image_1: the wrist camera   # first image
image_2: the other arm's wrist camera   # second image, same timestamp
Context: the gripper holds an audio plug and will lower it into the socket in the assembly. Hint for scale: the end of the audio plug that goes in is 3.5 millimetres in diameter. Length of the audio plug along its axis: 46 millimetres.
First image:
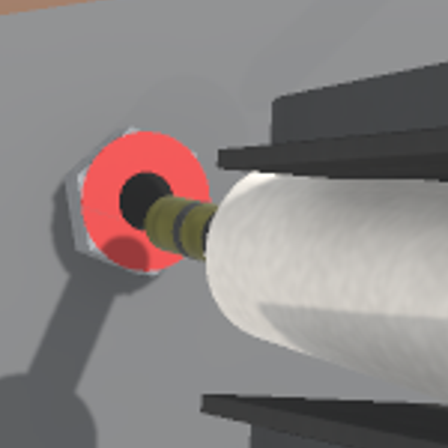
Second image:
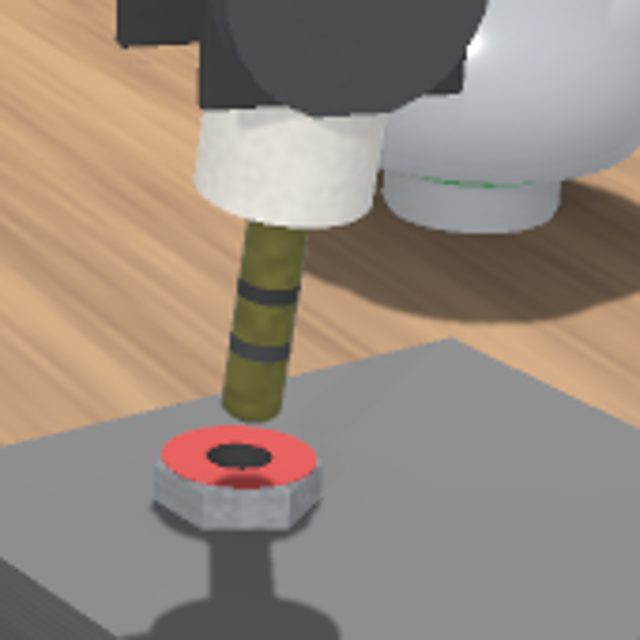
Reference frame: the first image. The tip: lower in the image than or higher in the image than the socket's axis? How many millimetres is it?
Lower, 1 mm
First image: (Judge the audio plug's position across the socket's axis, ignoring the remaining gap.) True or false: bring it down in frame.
False
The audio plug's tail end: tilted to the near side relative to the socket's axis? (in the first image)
No
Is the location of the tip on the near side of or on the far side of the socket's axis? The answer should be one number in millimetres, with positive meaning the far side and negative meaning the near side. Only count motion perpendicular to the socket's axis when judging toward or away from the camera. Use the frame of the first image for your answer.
0
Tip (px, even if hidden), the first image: [166, 222]
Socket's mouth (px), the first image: [146, 201]
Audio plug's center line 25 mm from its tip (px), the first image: [408, 280]
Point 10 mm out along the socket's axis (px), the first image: [218, 198]
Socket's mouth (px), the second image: [239, 457]
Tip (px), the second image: [250, 413]
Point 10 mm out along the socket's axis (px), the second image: [246, 294]
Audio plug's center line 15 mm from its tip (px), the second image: [285, 172]
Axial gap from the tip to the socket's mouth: 3 mm
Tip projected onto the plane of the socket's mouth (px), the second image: [247, 466]
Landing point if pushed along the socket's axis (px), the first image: [144, 222]
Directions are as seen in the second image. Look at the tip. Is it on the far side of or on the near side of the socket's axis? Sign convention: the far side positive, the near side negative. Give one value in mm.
-1
